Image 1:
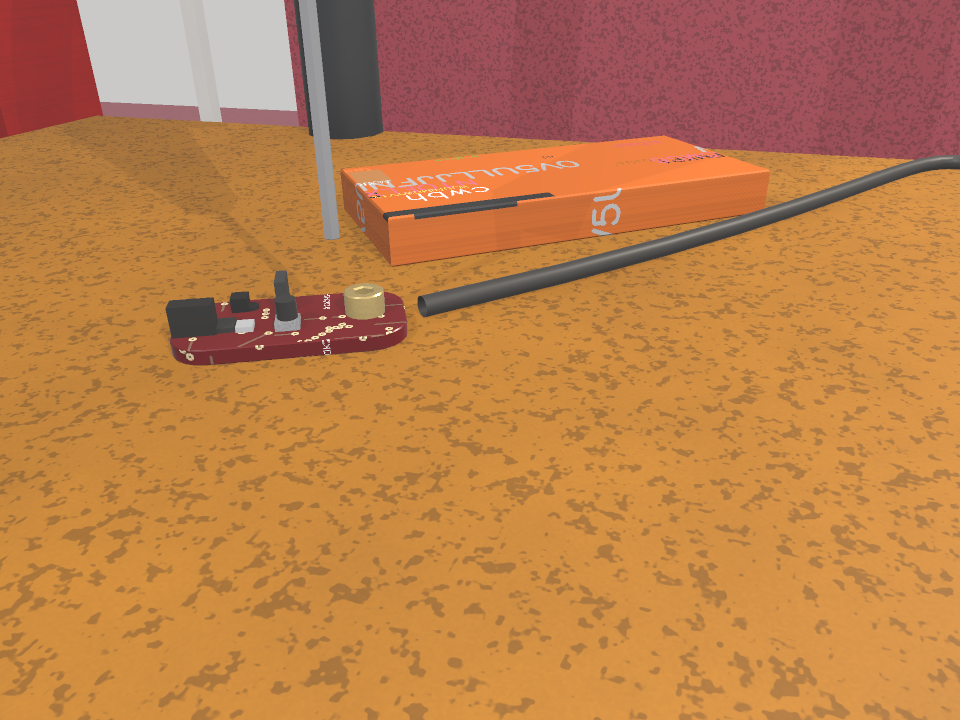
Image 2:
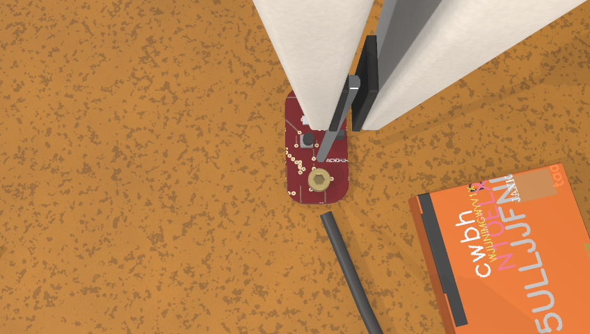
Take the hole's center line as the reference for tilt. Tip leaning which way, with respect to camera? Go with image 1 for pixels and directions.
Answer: Toward the camera.
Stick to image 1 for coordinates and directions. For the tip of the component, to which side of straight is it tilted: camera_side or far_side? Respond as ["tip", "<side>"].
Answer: ["tip", "camera_side"]
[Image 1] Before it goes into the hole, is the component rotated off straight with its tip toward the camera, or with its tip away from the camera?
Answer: It's rotated with its tip toward the camera.
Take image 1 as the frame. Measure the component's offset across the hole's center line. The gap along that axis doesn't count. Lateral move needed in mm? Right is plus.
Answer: 7 mm
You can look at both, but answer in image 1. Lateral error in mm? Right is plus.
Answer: -7 mm
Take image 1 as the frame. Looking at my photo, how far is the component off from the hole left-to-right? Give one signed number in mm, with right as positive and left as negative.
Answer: -7 mm
